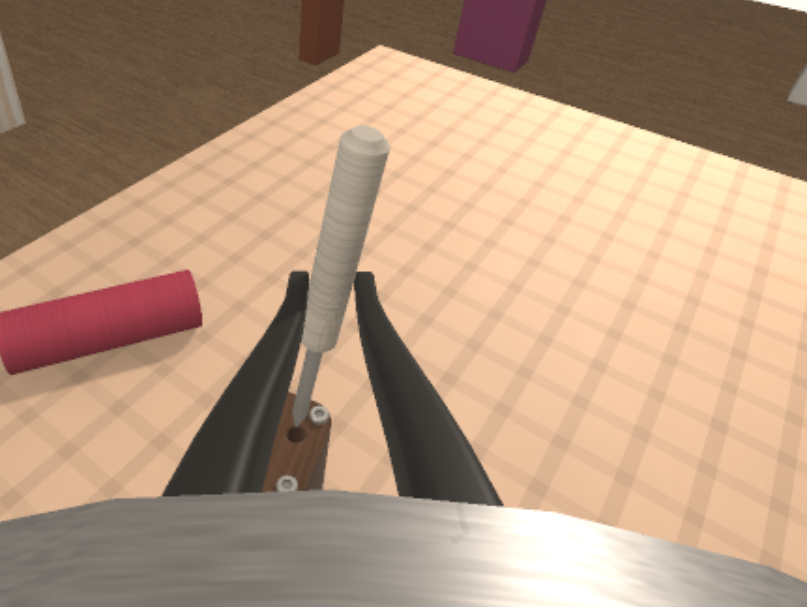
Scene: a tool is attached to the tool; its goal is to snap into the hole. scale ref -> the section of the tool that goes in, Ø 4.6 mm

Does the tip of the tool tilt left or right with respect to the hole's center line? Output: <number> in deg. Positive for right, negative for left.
-5.8
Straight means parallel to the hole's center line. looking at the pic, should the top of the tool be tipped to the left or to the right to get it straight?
left
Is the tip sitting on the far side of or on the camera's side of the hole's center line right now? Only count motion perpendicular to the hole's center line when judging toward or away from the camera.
Camera's side
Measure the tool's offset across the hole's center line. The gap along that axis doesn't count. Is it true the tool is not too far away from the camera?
Yes
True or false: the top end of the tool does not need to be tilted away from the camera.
True
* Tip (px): (296, 426)
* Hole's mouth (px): (295, 433)
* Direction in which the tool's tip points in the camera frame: [-0.14, 0.76, 0.63]
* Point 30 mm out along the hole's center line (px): (299, 380)
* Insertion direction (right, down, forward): [-0.04, 0.75, 0.66]
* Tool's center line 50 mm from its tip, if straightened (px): (304, 315)
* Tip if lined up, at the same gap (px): (298, 393)
